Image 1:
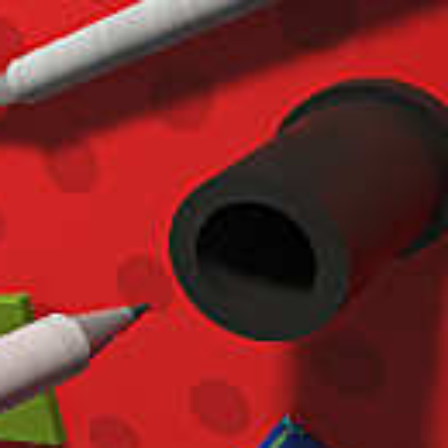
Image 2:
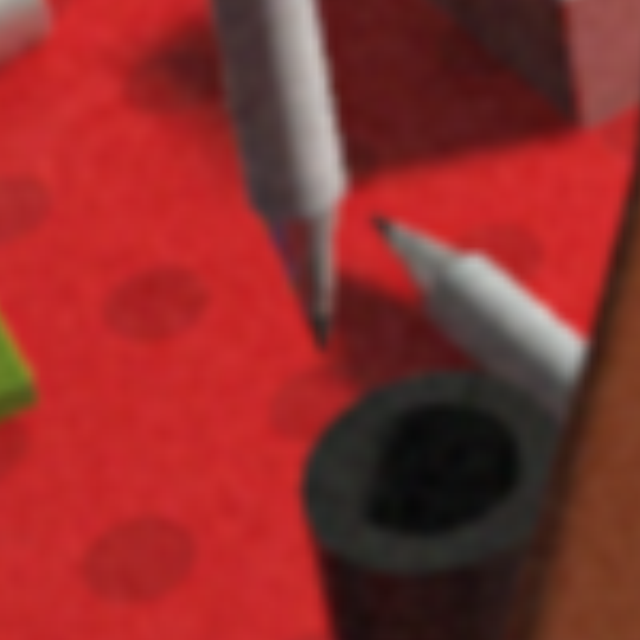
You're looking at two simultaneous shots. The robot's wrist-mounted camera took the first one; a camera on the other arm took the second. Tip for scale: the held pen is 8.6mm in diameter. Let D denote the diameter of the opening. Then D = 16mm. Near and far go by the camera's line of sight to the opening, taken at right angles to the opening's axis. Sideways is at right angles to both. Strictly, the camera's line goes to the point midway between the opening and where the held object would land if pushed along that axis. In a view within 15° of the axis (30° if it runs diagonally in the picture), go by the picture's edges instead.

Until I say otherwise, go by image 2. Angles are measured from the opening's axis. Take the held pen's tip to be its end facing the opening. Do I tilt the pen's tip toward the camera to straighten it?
No.

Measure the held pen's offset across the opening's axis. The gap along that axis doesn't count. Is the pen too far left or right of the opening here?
left

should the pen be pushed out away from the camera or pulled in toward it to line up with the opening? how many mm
pulled in toward the camera, 11.3 mm
